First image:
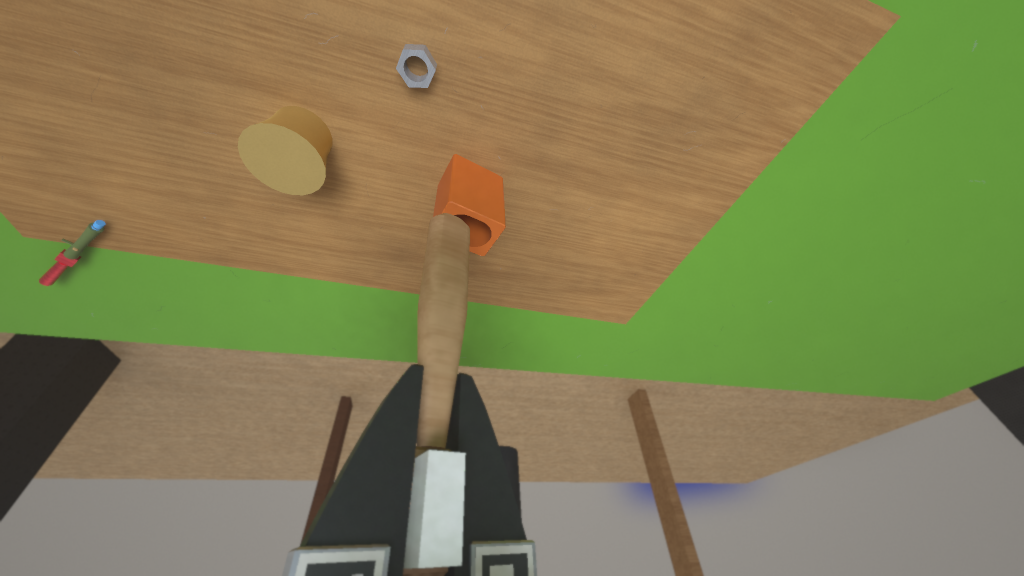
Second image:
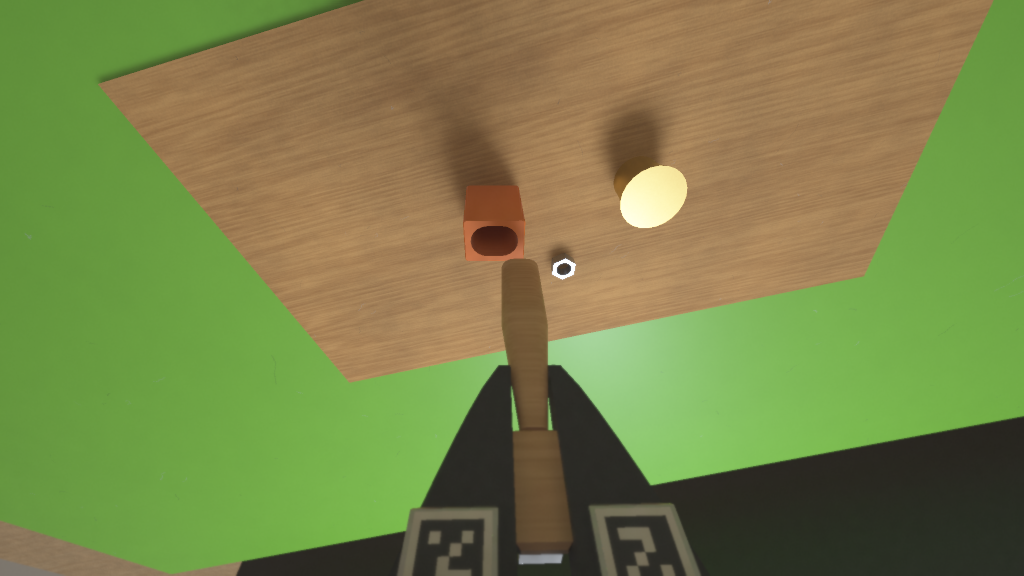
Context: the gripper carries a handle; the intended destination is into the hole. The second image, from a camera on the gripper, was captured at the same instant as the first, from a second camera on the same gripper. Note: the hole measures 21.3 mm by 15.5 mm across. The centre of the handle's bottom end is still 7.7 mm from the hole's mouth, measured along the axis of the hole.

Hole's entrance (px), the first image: (467, 231)
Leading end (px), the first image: (450, 220)
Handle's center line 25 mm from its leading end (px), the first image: (446, 269)
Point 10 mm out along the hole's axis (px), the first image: (467, 247)
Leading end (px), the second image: (519, 264)
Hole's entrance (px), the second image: (494, 241)
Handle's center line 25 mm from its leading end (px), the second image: (522, 296)
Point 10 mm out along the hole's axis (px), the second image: (495, 253)
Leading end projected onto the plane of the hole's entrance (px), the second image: (518, 255)
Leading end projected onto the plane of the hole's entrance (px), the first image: (451, 208)
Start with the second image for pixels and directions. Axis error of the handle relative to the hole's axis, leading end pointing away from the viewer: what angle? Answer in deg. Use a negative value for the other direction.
4
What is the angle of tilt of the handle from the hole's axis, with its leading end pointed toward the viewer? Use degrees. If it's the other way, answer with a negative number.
-4
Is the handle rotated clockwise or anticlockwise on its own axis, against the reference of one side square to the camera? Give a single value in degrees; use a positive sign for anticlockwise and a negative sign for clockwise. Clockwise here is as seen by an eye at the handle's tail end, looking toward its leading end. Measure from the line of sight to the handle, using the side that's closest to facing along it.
-6
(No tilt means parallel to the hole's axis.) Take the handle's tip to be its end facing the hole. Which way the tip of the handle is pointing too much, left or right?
It points too much to the right.
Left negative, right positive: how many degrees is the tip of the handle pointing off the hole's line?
2°
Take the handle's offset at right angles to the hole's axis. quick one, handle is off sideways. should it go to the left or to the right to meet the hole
to the left
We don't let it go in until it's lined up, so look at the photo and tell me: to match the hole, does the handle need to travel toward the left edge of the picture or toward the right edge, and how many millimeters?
Toward the left edge, 10.2 mm
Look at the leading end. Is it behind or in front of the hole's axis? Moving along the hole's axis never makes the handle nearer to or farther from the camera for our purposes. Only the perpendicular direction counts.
Behind
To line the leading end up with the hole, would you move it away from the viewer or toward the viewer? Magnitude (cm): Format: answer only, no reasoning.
Toward, 0.85 cm
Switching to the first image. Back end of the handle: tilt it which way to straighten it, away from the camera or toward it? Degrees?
Toward the camera, 5°
